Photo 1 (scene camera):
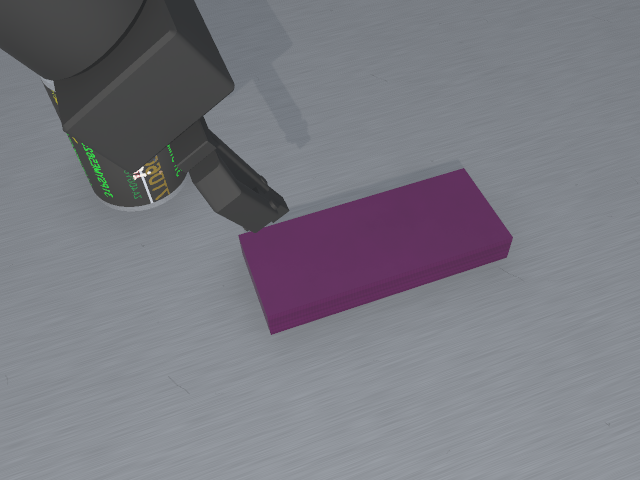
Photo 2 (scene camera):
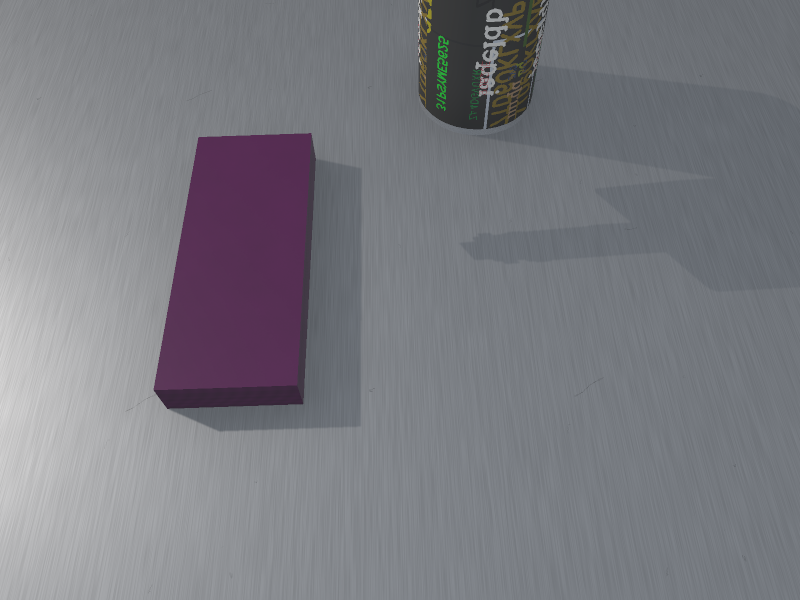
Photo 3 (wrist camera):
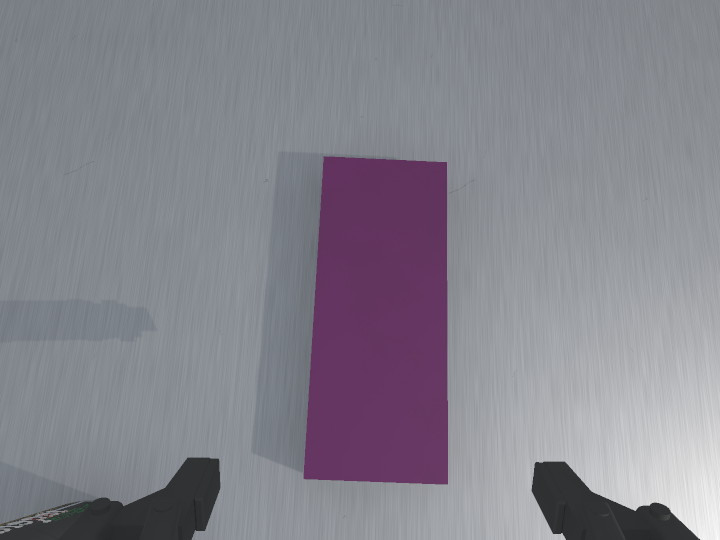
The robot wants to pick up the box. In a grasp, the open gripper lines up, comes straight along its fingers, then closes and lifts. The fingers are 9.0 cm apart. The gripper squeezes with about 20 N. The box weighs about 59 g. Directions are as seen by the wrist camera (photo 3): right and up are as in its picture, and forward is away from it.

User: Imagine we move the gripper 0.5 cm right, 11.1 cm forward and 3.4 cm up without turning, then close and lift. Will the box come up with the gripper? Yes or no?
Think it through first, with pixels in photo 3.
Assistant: Open fingertips: (289, 319) and (472, 322)
Their height above the table: 2.5 cm
Way in: clear.
Between the pads: nothing. They close 0.1 cm short of it.
Answer: No

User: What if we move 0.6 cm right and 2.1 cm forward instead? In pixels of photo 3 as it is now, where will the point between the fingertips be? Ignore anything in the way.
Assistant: (394, 450)

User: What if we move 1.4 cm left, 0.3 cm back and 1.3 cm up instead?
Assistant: (329, 433)

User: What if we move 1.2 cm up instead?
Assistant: (377, 434)

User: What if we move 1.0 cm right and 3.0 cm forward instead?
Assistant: (403, 441)
